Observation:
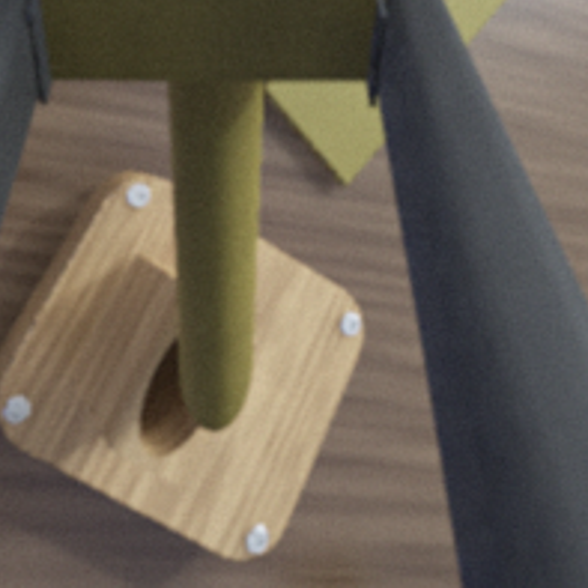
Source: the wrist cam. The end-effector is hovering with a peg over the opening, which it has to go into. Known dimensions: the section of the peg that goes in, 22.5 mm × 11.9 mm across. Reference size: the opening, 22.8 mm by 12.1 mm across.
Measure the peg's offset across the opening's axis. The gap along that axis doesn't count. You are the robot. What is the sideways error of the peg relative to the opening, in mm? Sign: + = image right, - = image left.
+2 mm

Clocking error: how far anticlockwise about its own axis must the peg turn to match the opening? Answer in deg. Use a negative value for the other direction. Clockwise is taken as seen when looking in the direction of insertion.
-22

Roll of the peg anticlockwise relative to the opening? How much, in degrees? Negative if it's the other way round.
22

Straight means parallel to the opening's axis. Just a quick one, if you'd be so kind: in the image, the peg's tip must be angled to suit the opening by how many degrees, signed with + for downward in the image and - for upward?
-44°

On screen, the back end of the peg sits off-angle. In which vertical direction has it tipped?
Up

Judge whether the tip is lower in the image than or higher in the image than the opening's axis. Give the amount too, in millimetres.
higher, 6 mm

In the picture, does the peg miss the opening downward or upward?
It misses upward in the picture.

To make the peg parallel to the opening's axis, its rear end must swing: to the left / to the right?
right

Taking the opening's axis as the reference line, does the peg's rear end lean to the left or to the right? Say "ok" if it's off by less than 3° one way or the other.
left

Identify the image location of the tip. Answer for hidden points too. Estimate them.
(216, 357)

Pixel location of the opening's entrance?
(185, 384)

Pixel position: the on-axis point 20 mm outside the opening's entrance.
(223, 423)

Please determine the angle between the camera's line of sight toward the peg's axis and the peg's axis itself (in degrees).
30°

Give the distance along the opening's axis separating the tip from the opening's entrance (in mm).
9 mm

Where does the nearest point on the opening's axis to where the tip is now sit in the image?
(202, 401)

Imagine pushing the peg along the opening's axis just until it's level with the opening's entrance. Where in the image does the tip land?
(199, 342)

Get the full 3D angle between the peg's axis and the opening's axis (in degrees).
47°
